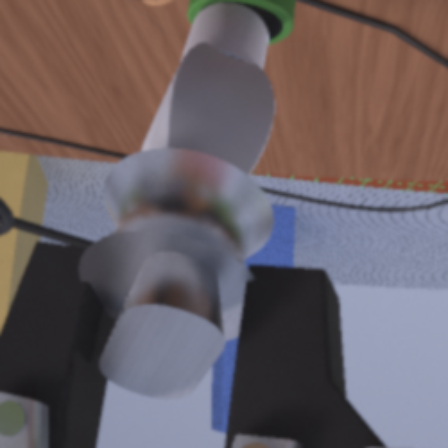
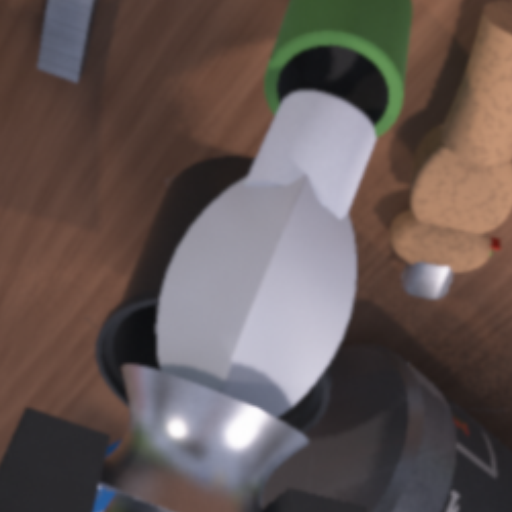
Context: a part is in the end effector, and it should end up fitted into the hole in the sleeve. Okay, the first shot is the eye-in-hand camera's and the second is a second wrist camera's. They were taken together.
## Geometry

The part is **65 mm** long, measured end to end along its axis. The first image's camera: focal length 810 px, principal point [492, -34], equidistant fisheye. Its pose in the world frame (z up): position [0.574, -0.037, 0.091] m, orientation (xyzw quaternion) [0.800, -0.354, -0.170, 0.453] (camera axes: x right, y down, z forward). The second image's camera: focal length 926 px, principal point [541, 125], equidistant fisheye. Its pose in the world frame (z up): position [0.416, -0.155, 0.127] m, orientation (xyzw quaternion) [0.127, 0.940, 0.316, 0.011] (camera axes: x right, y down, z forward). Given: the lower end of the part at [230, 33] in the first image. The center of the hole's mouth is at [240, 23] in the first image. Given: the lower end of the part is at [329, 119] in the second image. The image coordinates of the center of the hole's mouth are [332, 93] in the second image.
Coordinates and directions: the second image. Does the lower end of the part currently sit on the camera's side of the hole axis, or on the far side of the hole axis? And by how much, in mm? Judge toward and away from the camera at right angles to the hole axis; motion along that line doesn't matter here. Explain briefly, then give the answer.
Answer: The second image: tip at [329, 119], hole at [332, 93]
The first image: tip at [230, 33], hole at [240, 23]
Let g be the gap along the axis, d the offset away from the second image's camera, and s the offset to the right in the second image
s ≈ 0.3 mm
In the second image it looks 3.6 mm out along the axis: 0.58 g + 0.81 d = 3.6
In the first image it looks 1.9 mm out along the axis: 0.89 g - 0.39 d + 0.25 s = 1.9
Solving: g = 3.0 mm, d = 2.3 mm
Answer: far side, 2.3 mm
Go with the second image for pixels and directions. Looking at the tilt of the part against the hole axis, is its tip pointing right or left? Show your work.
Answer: Tip at [329, 119]
50 mm back along its center line: [190, 472]
If it were straight, that would be at [272, 429]
The difference has a component of 81.9 px left
At about 9.34 px/mm, that's 81.9 / 9.34 = 8.8 mm
Its back end leans asin(8.8 / 50) = 10° that way, so its tip points right
Answer: right
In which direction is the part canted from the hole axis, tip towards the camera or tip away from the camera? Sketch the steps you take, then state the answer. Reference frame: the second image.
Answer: If it were straight, the part would be seen about 37° from end-on
It's seen about 63° from end-on
Its back end leans 63 - 37 = 26° away from the camera, so its tip points towards the camera
Answer: towards
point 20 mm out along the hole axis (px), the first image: [229, 128]
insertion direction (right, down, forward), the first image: [-0.05, -0.85, 0.53]
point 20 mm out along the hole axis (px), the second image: [312, 188]
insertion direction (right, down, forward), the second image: [-0.06, -0.60, 0.80]
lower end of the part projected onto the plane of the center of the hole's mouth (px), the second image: [332, 106]
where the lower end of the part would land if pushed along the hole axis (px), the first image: [232, 18]
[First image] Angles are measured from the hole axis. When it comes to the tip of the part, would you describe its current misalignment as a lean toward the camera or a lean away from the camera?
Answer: Away
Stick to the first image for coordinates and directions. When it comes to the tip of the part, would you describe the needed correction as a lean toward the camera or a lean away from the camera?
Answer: Toward
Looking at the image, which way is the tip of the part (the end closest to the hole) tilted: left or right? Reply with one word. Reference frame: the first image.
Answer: right
